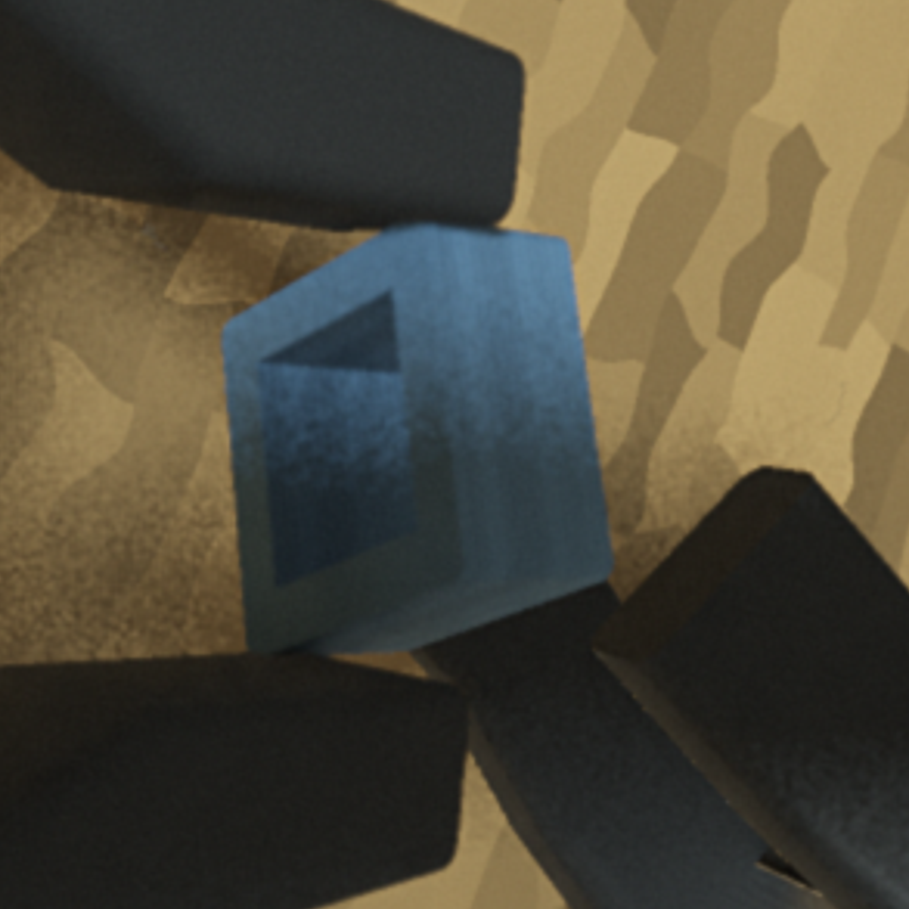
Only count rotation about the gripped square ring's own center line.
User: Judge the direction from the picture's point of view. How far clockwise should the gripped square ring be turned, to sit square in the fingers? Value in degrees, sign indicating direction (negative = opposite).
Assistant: 19
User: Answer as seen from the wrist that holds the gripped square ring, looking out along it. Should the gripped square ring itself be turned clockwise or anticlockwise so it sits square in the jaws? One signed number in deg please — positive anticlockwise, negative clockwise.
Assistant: -19
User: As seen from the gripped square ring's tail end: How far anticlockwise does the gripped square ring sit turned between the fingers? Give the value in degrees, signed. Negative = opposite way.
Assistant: 19
